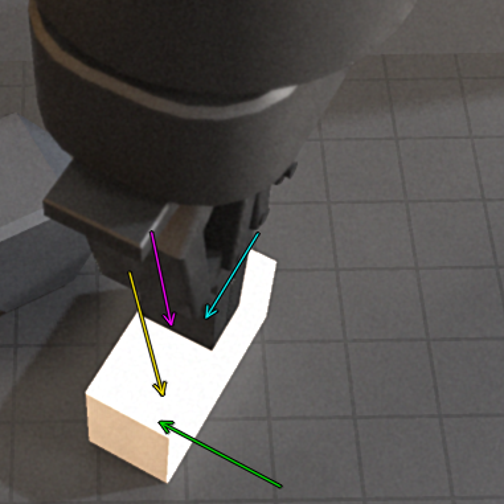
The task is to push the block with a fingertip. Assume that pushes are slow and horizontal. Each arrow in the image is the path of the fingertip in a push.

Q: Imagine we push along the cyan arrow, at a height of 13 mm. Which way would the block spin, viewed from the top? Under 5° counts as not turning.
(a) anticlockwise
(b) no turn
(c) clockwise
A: b
